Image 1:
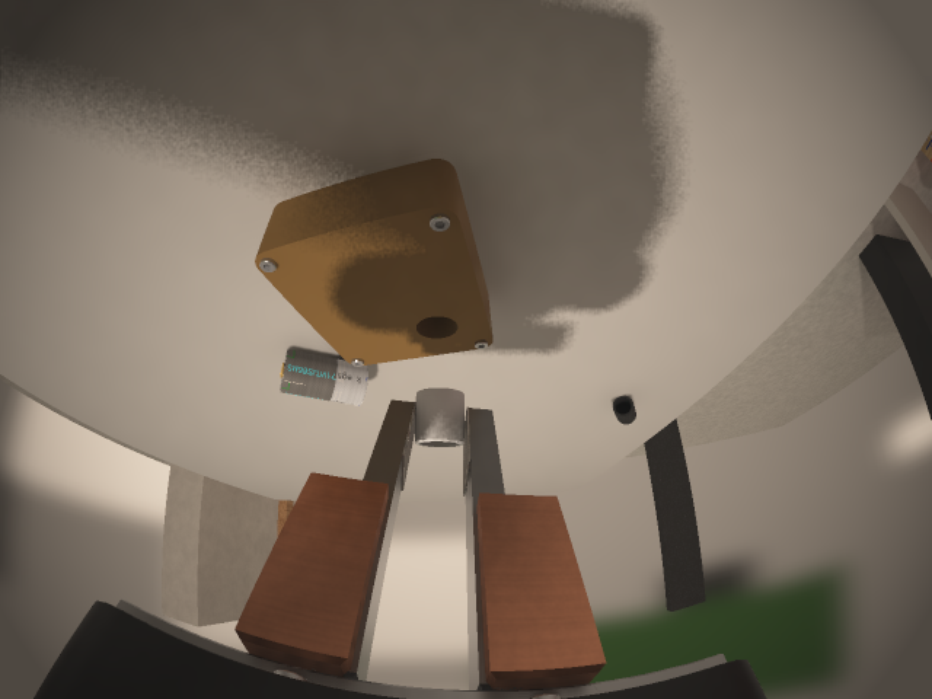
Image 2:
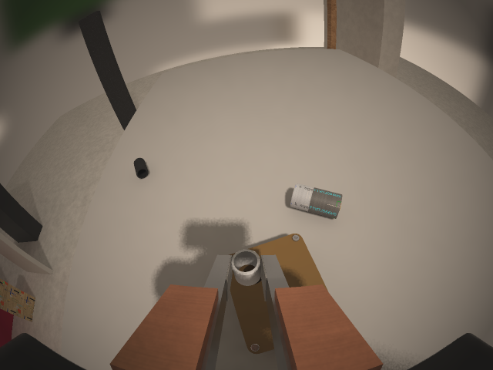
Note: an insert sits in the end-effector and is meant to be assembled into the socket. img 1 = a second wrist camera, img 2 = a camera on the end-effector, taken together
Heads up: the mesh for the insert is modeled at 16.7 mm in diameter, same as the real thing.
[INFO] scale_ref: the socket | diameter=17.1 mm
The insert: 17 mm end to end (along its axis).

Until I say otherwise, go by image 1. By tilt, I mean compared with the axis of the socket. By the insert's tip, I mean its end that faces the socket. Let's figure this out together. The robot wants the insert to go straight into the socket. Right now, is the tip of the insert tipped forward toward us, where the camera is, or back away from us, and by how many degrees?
Forward toward us, 7 degrees.
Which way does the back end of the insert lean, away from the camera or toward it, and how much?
Away from the camera, 7 degrees.
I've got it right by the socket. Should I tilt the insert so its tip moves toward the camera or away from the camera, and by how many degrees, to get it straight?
Tip away from the camera, 7°
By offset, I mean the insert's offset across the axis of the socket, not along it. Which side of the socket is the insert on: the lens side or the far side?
the lens side
